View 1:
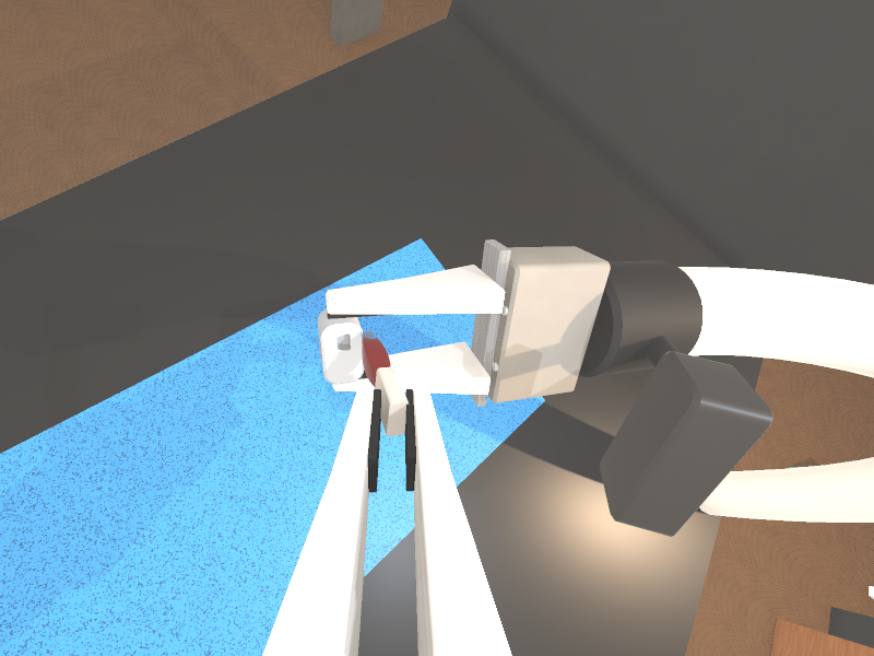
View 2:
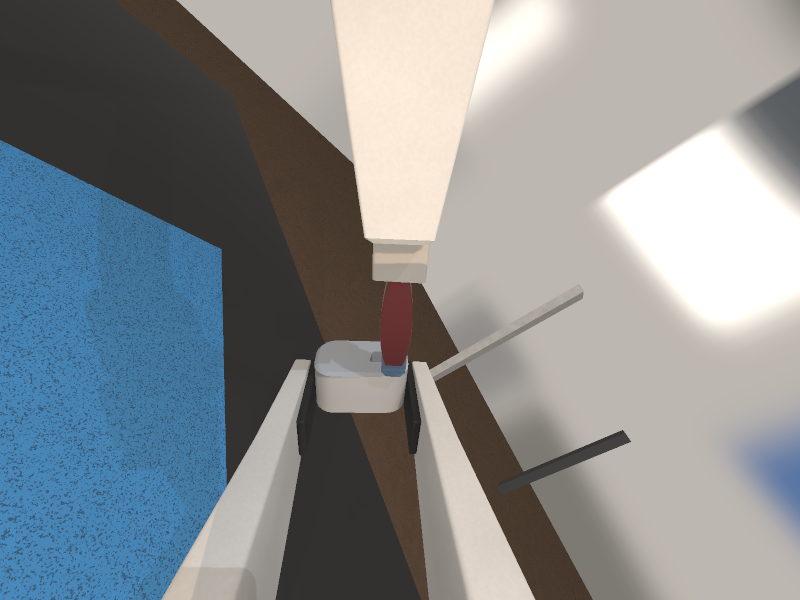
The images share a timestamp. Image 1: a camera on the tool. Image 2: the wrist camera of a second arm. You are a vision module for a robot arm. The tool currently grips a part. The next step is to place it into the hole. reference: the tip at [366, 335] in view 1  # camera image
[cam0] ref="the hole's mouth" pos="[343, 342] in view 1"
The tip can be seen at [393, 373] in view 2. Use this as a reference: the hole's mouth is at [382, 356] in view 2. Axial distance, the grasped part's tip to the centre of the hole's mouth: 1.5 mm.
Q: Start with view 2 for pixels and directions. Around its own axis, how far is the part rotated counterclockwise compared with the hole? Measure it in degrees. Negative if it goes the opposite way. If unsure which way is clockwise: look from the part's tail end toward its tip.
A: -5

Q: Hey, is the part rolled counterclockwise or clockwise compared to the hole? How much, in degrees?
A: clockwise, 5°

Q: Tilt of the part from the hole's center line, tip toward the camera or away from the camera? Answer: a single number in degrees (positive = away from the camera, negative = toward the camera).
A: 0

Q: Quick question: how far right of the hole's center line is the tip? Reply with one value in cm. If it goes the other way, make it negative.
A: 0.42

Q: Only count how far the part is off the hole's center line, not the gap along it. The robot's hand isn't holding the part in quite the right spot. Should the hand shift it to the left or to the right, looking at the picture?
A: It should shift it to the left.

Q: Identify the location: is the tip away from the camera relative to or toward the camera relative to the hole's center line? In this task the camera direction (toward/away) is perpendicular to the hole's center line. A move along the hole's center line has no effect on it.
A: toward

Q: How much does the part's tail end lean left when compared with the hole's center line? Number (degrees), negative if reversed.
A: 2

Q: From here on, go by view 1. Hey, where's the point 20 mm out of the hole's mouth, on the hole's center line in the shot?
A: [350, 367]

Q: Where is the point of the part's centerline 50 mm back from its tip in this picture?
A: [393, 408]

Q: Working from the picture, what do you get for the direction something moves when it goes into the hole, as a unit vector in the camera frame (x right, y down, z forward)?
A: [-0.34, -0.46, 0.82]

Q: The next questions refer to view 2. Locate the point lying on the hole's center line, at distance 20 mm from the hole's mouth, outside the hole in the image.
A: [385, 309]

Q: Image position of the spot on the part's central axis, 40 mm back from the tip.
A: [400, 261]

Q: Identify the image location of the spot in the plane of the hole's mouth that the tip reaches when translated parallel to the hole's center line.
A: [392, 376]

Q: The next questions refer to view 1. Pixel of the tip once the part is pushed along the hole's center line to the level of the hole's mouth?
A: [365, 334]

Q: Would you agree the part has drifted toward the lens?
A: Yes

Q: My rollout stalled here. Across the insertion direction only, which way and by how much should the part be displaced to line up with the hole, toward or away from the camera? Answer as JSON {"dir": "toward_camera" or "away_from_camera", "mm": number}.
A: {"dir": "away_from_camera", "mm": 0.8}
